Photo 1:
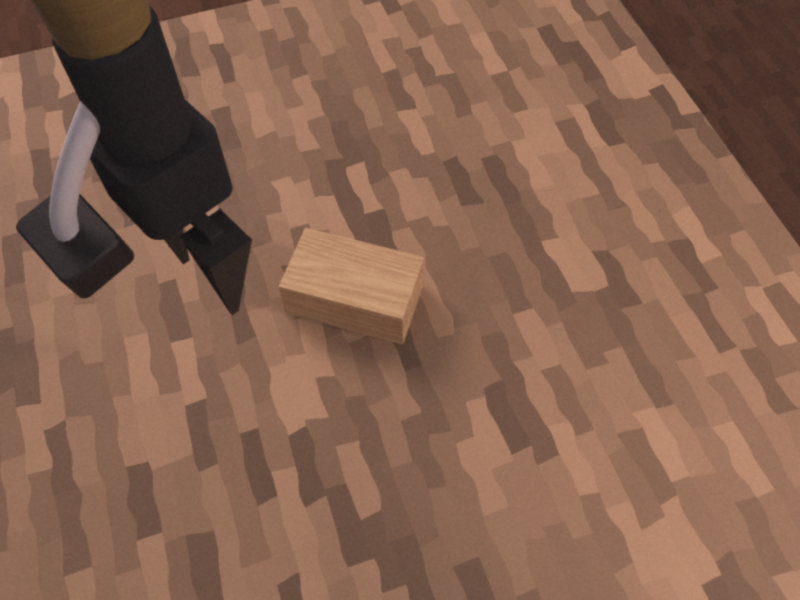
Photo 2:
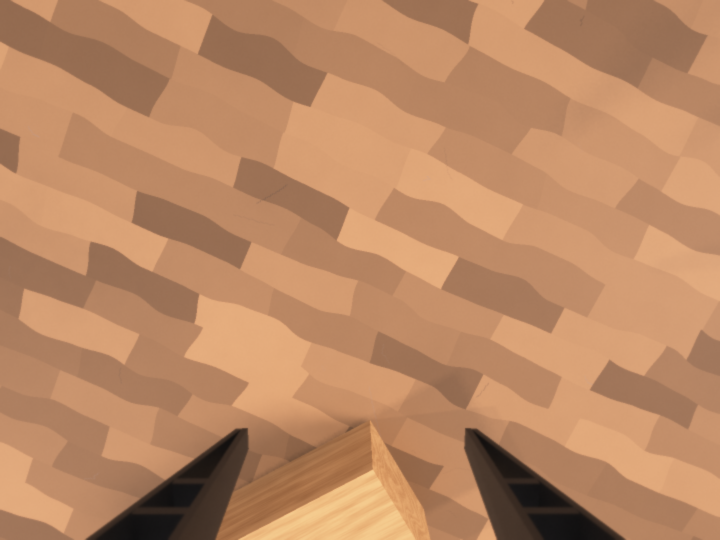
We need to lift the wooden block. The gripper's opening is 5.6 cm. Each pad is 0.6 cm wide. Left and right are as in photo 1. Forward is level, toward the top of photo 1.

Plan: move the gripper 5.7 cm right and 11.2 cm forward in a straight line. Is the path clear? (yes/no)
yes
